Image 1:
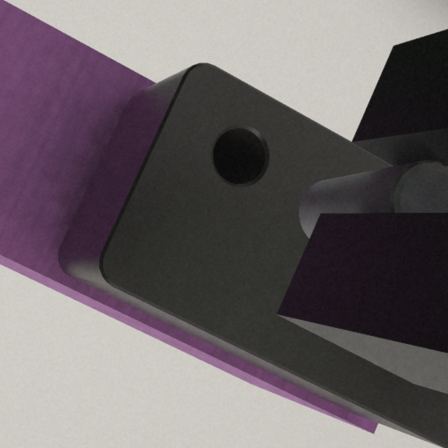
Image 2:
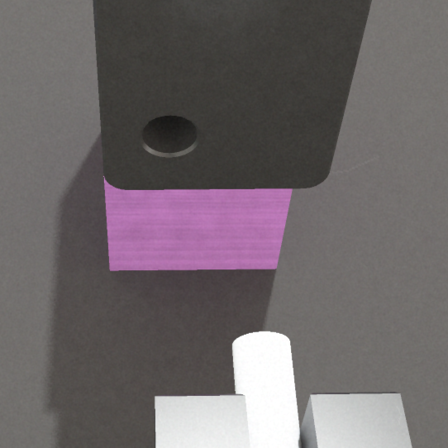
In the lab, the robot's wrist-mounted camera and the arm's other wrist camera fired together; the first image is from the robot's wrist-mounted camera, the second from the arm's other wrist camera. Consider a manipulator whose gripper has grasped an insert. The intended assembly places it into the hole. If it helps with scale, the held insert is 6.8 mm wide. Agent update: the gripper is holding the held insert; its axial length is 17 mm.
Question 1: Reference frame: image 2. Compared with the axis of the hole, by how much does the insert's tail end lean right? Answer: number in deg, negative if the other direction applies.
0
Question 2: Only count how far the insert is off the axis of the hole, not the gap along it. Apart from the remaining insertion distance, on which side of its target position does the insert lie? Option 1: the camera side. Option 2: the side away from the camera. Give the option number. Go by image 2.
2
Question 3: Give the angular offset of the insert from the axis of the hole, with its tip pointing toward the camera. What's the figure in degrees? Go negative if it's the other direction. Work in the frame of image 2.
5
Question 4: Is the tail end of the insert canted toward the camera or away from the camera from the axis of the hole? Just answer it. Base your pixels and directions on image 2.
Away
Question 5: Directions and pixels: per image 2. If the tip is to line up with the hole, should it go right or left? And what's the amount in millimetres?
Left, 10 mm
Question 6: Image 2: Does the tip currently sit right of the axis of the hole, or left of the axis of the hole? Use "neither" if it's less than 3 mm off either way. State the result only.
Right
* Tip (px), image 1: x=331, y=213
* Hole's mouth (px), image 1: x=240, y=155
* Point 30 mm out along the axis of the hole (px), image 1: x=366, y=131
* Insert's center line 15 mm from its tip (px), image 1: x=417, y=204
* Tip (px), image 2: x=260, y=344
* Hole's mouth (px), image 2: x=169, y=137
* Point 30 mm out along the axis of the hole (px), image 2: x=176, y=324
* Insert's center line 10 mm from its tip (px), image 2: x=268, y=427
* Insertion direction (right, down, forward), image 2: [-0.02, -0.78, 0.63]
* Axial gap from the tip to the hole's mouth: 32 mm
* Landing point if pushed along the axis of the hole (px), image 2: x=240, y=141
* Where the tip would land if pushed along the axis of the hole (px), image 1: x=204, y=217
